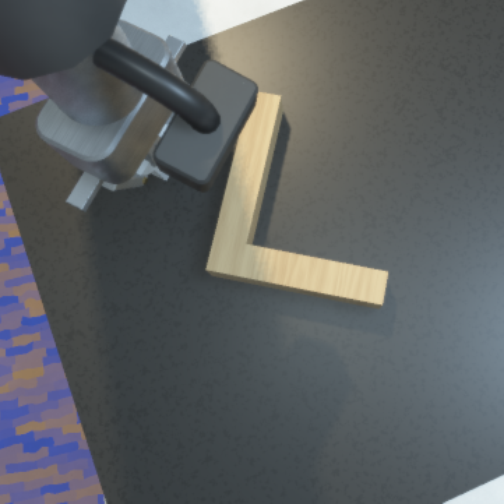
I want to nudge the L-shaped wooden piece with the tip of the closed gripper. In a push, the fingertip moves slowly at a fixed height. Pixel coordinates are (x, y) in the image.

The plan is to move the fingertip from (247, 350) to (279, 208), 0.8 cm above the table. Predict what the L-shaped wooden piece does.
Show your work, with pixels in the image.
In the image, it goes mostly up.
The center of mass is at (274, 223).
The push's line passes through the center of mass.
Pushing up, through the center of mass, slides it with almost no turn.
Answer: It slides along with almost no turn.
